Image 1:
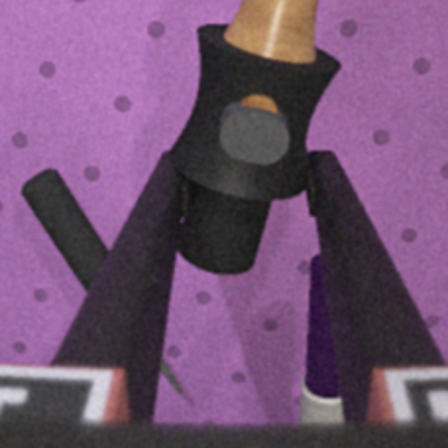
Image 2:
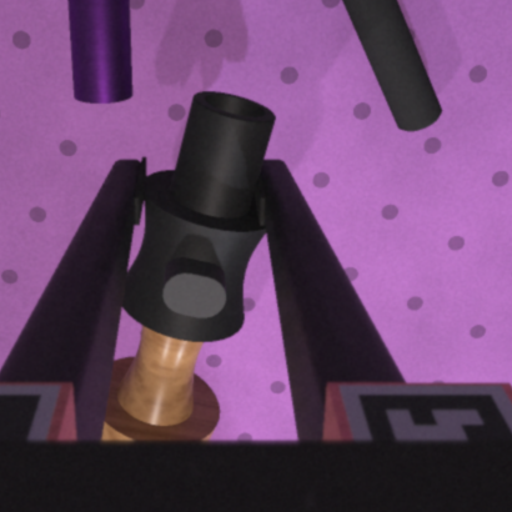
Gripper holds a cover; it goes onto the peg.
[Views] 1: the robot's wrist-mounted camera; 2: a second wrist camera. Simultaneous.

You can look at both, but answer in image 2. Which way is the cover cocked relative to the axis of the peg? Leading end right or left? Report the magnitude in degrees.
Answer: Right, 14°

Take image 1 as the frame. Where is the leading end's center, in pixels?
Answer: (215, 254)

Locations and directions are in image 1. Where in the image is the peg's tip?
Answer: (336, 263)

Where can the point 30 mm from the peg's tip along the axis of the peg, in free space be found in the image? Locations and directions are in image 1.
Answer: (343, 127)

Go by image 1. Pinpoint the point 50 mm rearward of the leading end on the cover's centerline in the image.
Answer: (275, 22)

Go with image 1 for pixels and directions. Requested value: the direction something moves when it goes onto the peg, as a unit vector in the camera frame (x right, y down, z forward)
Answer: [0.00, 0.94, 0.35]

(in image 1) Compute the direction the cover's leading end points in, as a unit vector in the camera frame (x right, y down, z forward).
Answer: [-0.24, 0.91, 0.35]

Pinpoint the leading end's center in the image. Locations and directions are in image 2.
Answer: (235, 105)

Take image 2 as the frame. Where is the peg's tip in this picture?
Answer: (103, 95)

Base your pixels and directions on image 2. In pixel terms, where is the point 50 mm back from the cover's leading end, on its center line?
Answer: (176, 320)

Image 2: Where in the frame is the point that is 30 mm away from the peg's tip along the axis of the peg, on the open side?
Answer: (110, 235)

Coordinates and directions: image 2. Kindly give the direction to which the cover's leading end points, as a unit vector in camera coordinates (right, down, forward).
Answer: [0.24, -0.91, -0.34]

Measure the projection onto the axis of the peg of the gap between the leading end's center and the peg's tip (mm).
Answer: 2 mm

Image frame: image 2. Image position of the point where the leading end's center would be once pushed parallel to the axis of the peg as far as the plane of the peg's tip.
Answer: (235, 95)

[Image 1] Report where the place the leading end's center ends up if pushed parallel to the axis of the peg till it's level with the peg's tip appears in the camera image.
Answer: (216, 263)
